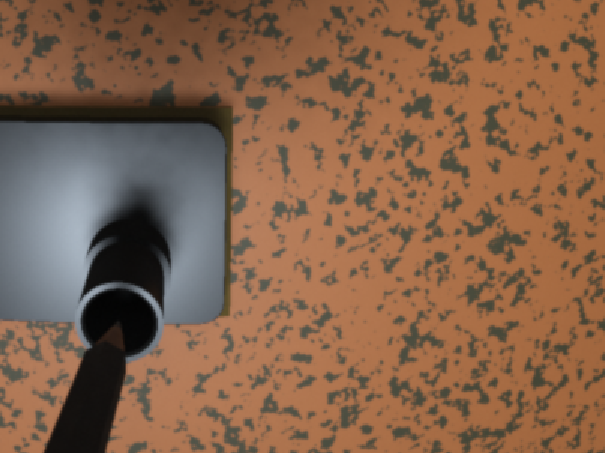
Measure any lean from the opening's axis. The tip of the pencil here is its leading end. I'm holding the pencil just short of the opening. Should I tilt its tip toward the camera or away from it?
Toward the camera.

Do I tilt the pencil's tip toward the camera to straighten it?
Yes.

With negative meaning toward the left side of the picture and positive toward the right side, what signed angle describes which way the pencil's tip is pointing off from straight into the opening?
+3°

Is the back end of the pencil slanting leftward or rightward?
It slants leftward.

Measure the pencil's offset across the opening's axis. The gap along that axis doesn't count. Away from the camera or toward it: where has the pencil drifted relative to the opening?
Toward it
